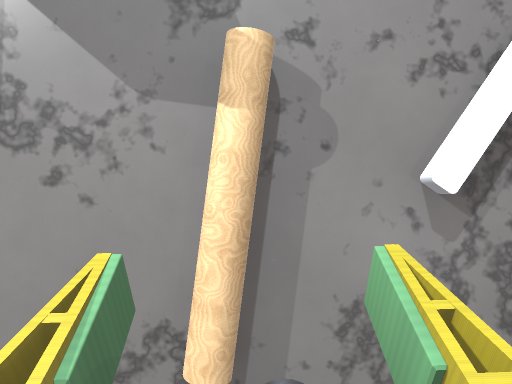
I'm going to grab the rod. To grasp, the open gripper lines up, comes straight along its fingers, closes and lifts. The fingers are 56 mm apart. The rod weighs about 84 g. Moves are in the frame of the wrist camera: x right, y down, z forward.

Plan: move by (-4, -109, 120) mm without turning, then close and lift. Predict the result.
The fingers miss it, and close on air.

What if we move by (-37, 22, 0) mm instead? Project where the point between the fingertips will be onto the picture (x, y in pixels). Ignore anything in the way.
(94, 372)

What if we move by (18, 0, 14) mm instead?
(316, 266)

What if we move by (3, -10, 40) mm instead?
(261, 223)

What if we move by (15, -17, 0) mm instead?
(314, 205)
